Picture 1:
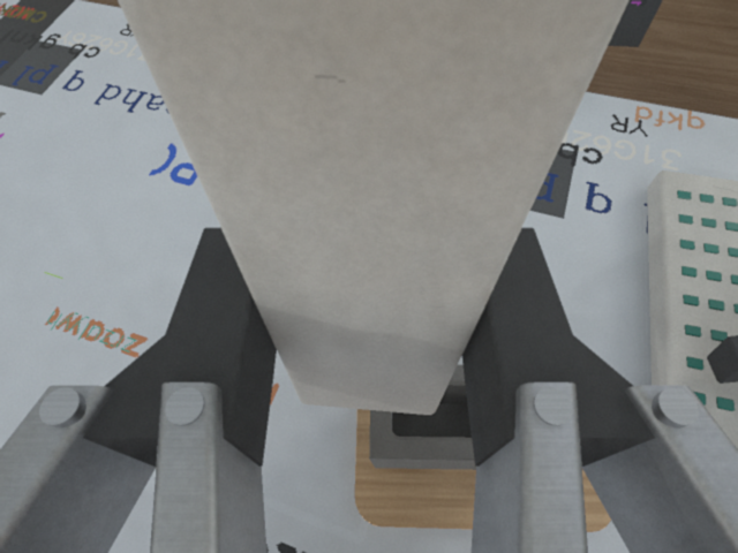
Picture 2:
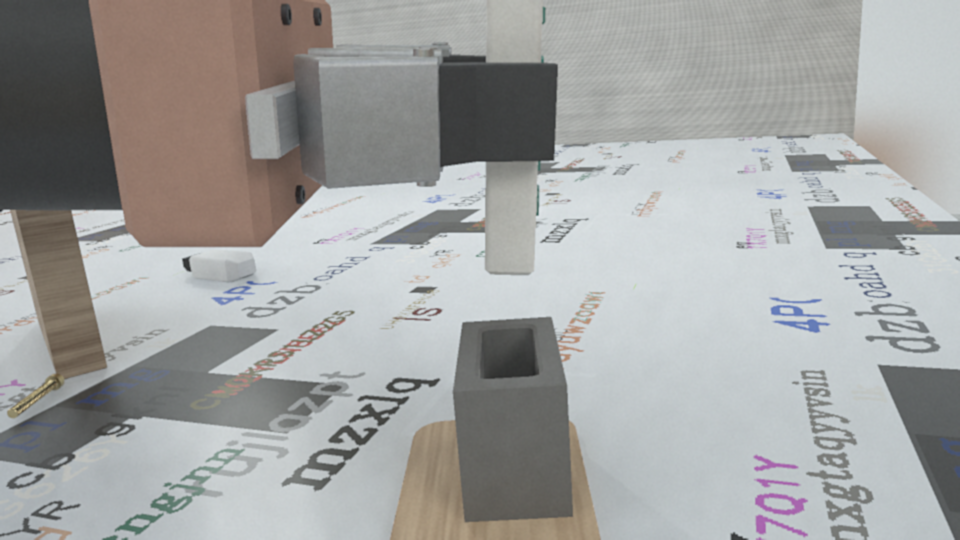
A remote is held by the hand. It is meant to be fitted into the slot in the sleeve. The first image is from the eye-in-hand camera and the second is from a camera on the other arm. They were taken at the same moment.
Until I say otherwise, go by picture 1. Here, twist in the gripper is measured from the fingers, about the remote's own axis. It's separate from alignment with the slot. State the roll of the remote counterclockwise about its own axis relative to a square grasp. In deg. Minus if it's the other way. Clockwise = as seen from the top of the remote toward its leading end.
-5

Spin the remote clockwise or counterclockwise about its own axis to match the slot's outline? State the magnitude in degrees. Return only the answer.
3° counterclockwise

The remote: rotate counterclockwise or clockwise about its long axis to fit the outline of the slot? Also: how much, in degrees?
3° counterclockwise

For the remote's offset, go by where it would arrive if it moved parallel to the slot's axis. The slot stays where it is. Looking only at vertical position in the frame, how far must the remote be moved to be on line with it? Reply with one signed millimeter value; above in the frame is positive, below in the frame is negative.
-3.0 mm

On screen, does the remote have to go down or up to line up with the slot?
Down

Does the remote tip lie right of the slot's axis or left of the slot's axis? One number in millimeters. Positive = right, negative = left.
-22.7

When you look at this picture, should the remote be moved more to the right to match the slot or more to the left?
right

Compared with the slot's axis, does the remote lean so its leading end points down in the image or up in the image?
Down

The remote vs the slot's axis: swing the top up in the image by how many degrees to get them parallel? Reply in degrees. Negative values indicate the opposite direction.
-5
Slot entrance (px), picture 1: (452, 409)
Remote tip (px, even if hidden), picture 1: (368, 384)
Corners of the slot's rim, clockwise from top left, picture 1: (390, 383), (512, 384), (519, 437), (390, 436)
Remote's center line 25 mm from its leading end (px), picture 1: (368, 346)
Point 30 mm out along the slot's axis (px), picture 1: (466, 384)
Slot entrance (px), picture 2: (508, 348)
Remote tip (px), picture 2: (511, 257)
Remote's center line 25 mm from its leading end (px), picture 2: (513, 170)
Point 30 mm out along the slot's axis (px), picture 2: (500, 237)
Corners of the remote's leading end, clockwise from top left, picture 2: (496, 241), (530, 242), (529, 275), (489, 274)
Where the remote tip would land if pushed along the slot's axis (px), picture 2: (515, 319)
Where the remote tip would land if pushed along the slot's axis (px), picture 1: (372, 400)

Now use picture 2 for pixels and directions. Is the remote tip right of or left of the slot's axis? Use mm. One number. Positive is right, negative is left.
2.6

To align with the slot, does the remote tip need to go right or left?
Left
